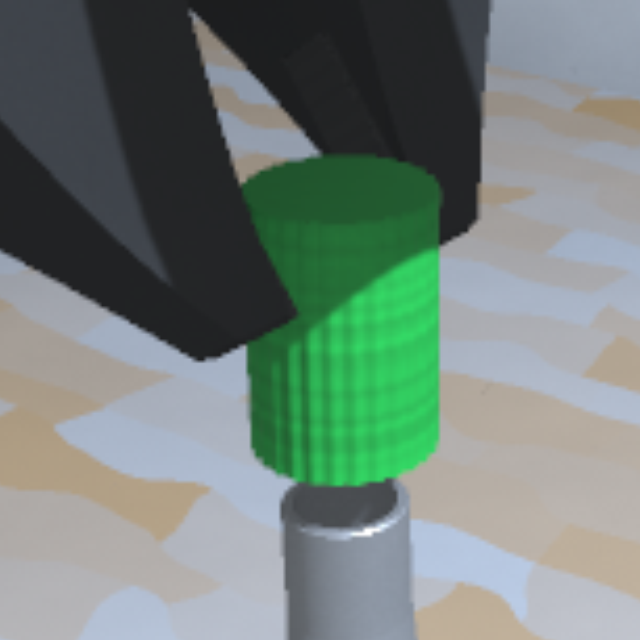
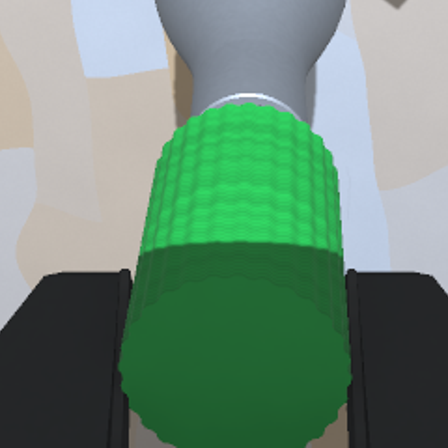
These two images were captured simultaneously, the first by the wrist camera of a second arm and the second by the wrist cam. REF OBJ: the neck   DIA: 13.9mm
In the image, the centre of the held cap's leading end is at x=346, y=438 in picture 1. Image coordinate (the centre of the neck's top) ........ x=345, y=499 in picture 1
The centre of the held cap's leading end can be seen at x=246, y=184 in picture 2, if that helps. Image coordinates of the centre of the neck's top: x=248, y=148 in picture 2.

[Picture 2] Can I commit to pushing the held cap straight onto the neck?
Yes. It's lined up and straight, so push it straight on.
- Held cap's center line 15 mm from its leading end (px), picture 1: x=343, y=311
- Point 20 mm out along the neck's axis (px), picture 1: x=338, y=336
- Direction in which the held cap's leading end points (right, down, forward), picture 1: [-0.04, 0.93, 0.37]
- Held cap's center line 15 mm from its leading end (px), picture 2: x=240, y=271
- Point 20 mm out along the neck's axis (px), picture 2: x=247, y=257
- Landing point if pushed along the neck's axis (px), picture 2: x=246, y=146
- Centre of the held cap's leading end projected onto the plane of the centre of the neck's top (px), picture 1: x=348, y=499
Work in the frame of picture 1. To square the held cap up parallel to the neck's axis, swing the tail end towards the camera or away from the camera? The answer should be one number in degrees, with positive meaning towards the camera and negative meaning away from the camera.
+1
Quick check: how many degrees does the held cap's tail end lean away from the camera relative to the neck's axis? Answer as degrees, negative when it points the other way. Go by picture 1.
+1
